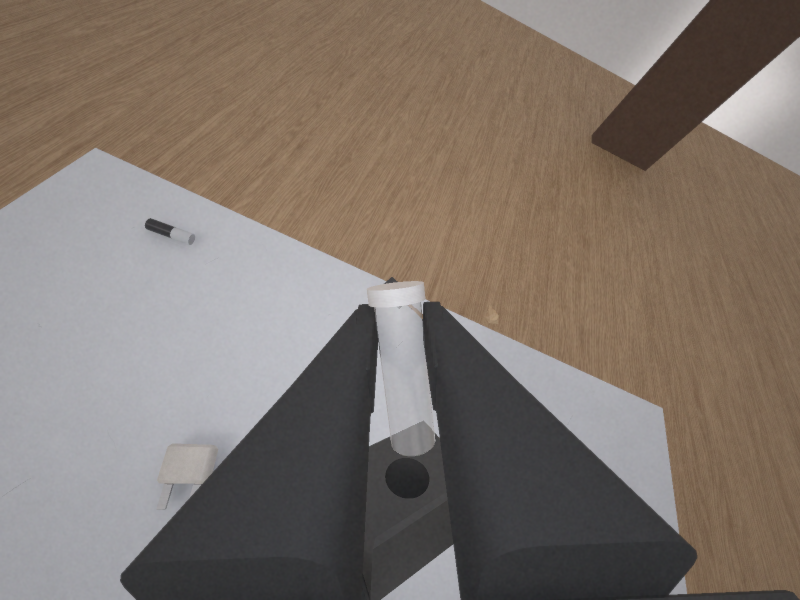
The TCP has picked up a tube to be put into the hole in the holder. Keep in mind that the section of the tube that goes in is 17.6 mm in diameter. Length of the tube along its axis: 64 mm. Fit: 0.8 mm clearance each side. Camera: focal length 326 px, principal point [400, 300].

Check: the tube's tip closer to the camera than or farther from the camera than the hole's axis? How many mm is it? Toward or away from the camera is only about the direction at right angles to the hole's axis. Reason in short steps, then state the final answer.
Tip at [413, 443], hole at [407, 477]
Gap along the axis ≈ 21.9 mm
Pushed straight in, it lands at [409, 480]
Its miss has a component of 3.0 px closer to the camera
Scale that way ≈ 2.13 px/mm
Offset = 3.0 / 2.13 = 1.4 mm
Final answer: 1.4 mm closer
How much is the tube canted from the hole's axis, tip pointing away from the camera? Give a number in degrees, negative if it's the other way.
-15
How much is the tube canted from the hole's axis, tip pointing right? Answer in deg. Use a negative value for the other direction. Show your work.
Tip at [413, 443]
50 mm back along its center line: [399, 322]
If it were straight, that would be at [426, 336]
The difference has a component of 29.6 px left
At about 2.83 px/mm, that's 29.6 / 2.83 = 10.5 mm
Its rear end leans asin(10.5 / 50) = 12° that way, so its tip points right
Final answer: +12
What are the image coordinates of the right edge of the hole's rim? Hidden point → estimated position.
[429, 480]
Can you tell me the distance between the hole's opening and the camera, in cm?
16.0 cm
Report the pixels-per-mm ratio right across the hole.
2.3
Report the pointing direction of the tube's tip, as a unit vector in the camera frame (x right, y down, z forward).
[0.11, 0.98, 0.16]
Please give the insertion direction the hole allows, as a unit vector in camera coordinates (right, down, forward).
[-0.07, 0.90, 0.43]
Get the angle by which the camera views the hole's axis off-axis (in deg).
37
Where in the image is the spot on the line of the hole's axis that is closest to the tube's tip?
[411, 440]
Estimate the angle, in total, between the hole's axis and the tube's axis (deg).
19
